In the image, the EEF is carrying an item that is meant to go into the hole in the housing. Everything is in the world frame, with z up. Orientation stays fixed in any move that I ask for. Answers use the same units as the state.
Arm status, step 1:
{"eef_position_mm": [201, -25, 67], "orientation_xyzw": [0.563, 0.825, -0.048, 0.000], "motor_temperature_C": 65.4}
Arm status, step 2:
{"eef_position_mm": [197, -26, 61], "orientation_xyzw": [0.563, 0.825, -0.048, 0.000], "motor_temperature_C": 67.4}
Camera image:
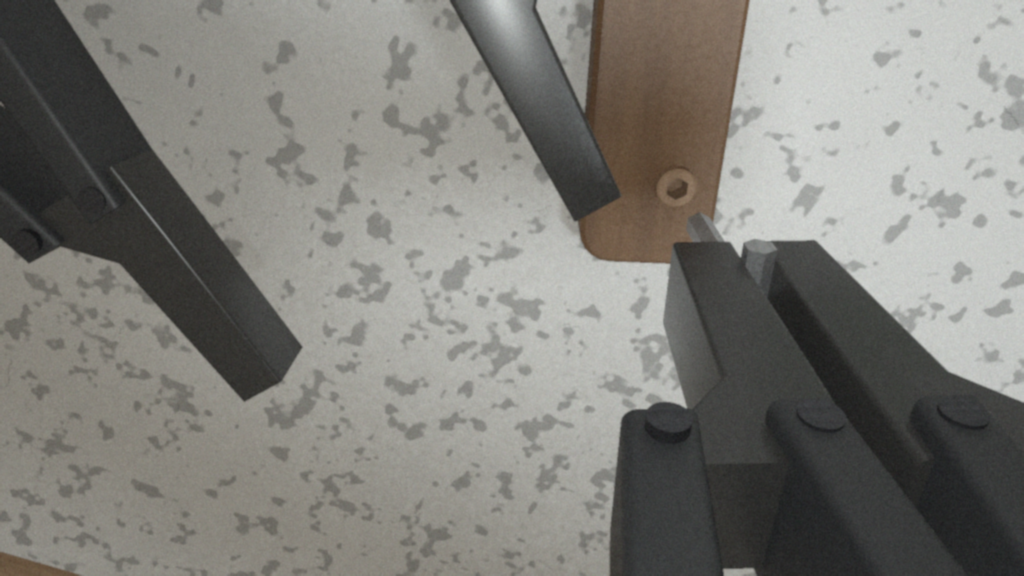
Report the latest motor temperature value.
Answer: 67.4 C
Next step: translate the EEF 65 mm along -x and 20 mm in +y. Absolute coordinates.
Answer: [132, -6, 61]
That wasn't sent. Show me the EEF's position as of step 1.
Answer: [201, -25, 67]
